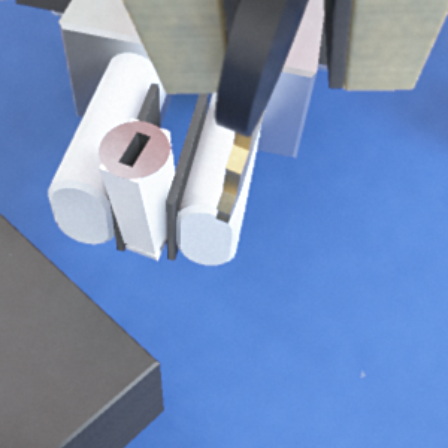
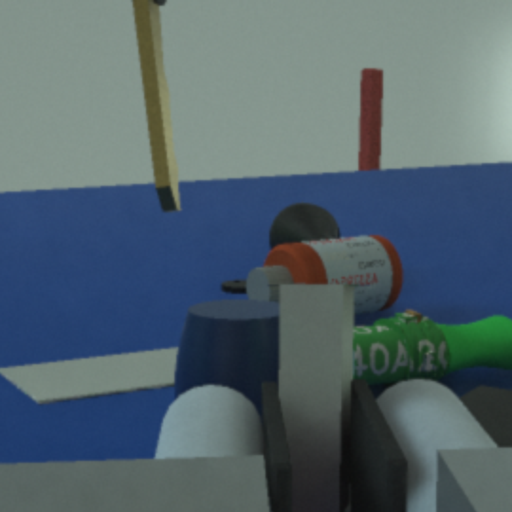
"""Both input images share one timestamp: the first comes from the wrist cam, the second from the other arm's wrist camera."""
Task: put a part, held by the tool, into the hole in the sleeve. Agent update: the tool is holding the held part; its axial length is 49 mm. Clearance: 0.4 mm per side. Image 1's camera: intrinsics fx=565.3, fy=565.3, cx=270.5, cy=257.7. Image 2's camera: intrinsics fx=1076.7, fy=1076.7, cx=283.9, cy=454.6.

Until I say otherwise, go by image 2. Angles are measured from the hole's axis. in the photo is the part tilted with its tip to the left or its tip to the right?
right
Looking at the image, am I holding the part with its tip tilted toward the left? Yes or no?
No
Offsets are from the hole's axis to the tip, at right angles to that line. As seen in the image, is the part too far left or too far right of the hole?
Too far left
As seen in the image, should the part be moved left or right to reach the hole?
Right
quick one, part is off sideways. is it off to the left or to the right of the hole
to the left
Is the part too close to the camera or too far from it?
Too far
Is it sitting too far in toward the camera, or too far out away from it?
Too far out away from it
